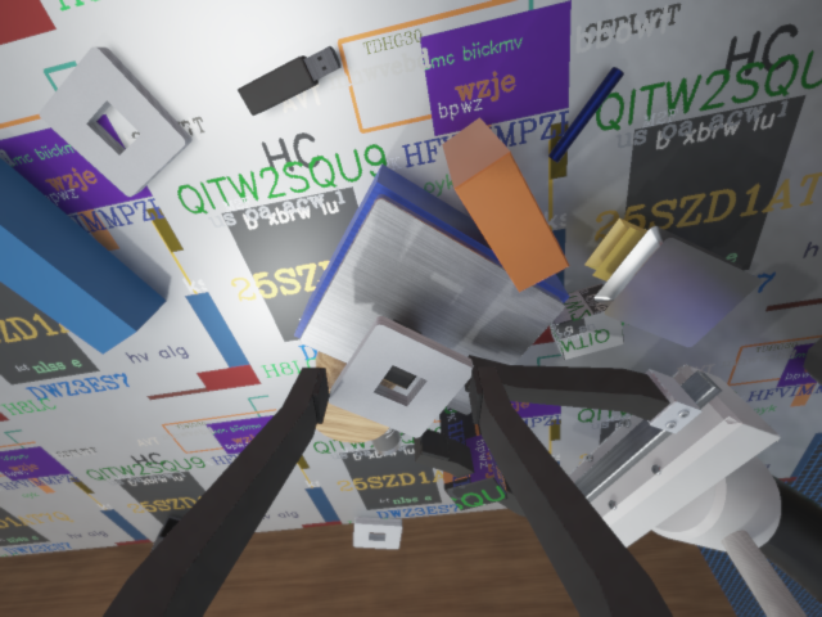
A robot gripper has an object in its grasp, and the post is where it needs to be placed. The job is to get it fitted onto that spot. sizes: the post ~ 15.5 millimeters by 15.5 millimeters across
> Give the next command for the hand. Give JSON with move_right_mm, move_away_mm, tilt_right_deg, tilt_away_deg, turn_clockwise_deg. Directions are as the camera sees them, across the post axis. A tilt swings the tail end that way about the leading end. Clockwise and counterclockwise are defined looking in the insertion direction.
{"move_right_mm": 0.1, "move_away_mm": 0.0, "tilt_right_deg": 0, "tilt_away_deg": 0, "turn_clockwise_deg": 0}

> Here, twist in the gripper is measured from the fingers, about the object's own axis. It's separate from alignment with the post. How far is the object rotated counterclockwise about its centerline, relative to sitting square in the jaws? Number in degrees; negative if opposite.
-31

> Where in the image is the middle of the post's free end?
(400, 373)

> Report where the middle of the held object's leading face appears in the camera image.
(400, 376)

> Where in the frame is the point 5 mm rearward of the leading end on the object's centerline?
(400, 384)

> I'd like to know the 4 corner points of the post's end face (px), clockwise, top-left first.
(395, 358), (419, 369), (405, 388), (380, 377)

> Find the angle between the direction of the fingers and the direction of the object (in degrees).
2

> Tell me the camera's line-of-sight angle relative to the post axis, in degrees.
39

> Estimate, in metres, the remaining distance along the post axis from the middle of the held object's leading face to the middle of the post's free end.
0.0016 m

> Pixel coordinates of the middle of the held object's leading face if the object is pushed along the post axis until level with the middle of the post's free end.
(400, 373)
